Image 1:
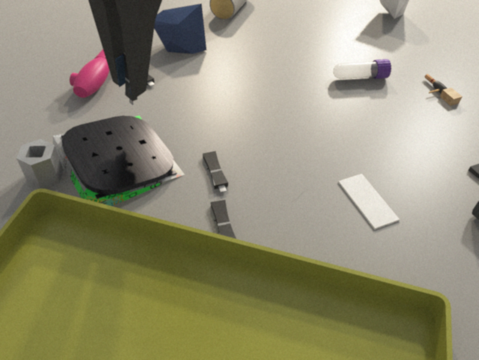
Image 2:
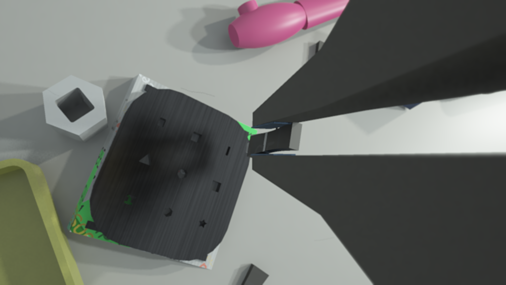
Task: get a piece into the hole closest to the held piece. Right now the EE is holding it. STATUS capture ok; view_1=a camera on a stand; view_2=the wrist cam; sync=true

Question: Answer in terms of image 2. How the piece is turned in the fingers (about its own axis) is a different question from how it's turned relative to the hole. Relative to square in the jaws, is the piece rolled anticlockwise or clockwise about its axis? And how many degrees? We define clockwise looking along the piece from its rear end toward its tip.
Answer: Can't tell exactly from this view: probably between 32° clockwise and 2° clockwise. A closer look or another angle would help.
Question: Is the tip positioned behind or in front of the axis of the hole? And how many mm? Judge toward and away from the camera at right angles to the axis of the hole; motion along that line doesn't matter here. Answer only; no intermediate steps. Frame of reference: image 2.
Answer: 0 mm
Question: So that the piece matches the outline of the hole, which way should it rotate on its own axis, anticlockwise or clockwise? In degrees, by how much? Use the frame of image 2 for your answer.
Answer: Unclear from this view: somewhere between 15° clockwise and 16° anticlockwise. A closer look or another angle would help.
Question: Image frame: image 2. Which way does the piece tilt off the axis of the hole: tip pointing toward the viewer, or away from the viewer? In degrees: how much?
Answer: 1° toward
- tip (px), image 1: [131, 103]
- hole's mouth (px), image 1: [131, 127]
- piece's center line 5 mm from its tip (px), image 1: [131, 97]
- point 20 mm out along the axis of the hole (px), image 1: [131, 103]
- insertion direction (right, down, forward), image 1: [-0.15, 0.72, 0.68]
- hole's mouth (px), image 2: [228, 151]
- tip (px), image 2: [247, 147]
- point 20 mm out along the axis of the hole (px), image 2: [247, 148]
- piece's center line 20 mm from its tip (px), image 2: [272, 141]
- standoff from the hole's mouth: 20 mm
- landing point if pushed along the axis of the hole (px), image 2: [228, 150]
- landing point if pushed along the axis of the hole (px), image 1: [131, 127]
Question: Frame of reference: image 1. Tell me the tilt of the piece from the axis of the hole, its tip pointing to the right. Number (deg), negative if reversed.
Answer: 1
